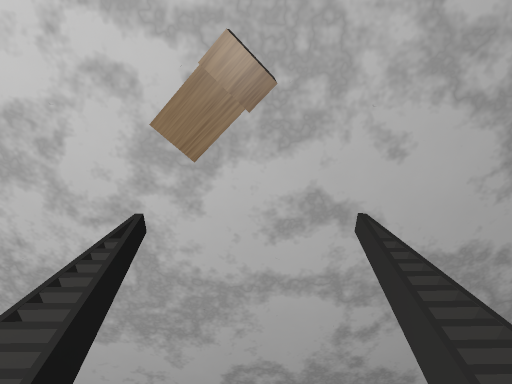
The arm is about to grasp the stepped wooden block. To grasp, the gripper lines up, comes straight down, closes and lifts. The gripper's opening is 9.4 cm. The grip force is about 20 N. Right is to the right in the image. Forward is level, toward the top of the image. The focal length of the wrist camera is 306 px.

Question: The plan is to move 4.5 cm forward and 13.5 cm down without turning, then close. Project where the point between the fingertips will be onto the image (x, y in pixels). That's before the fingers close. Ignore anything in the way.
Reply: [251, 76]

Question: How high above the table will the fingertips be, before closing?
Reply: 2.4 cm

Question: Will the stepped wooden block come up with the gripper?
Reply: Yes

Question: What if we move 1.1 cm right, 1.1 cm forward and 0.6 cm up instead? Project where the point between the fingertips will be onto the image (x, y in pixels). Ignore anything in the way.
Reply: [278, 207]

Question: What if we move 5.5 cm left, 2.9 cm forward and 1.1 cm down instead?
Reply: [122, 151]
